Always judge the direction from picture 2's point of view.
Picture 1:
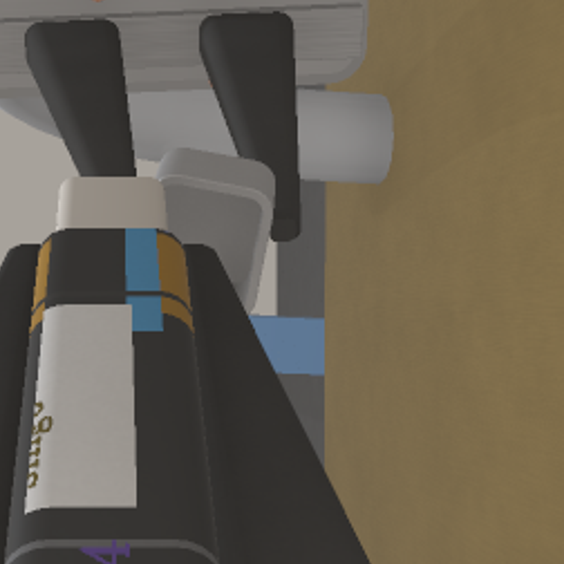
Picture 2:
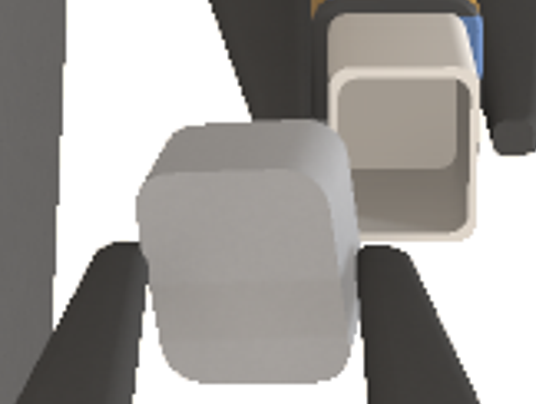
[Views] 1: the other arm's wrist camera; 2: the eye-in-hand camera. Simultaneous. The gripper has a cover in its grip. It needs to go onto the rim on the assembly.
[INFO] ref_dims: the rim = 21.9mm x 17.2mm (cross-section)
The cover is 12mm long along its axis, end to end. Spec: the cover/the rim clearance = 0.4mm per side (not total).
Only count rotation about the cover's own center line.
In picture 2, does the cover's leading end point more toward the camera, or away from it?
Away

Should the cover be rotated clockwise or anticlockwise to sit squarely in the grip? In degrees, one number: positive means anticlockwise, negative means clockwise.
-9
